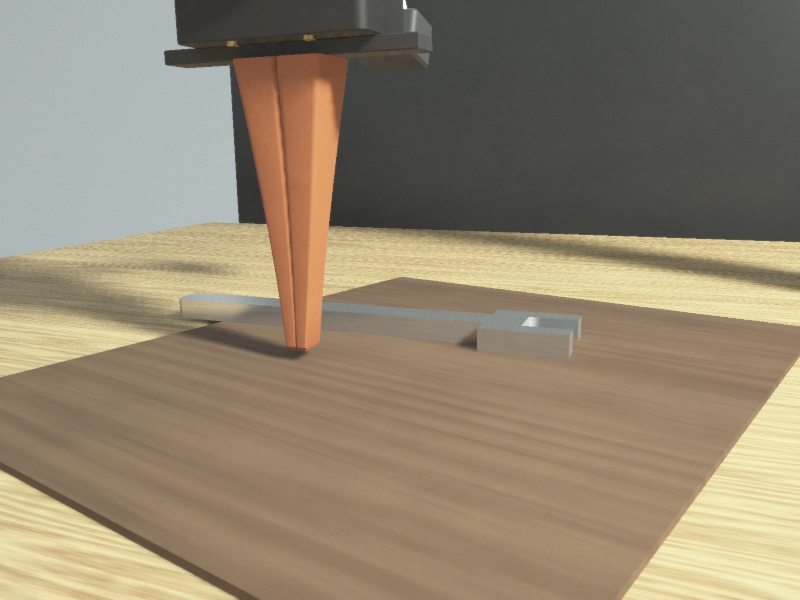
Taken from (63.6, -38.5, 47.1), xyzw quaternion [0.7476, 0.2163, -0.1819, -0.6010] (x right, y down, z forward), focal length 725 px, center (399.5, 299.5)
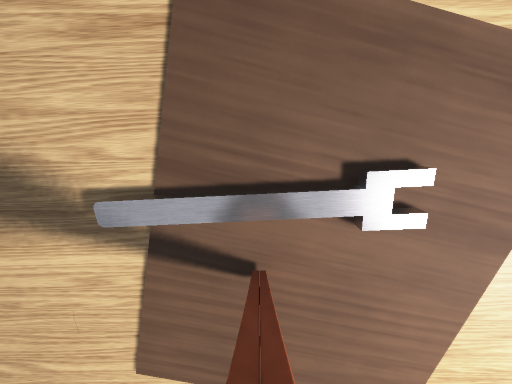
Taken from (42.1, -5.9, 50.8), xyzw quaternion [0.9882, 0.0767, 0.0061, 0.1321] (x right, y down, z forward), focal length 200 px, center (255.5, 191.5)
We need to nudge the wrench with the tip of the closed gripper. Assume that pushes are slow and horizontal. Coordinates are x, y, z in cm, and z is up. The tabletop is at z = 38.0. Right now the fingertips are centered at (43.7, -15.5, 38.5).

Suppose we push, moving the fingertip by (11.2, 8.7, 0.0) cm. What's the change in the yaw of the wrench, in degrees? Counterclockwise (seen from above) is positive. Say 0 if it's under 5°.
20
